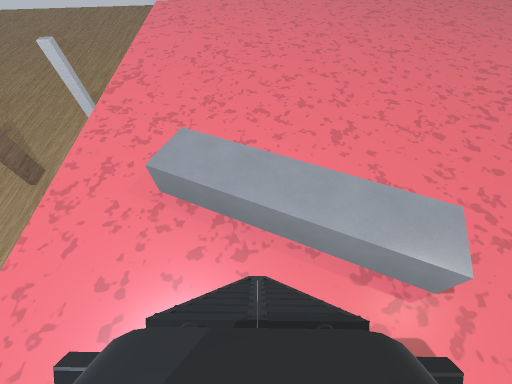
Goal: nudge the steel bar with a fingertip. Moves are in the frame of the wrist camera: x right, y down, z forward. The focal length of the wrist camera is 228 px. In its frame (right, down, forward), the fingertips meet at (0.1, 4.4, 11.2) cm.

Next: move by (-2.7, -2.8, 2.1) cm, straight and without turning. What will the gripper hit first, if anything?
Nothing
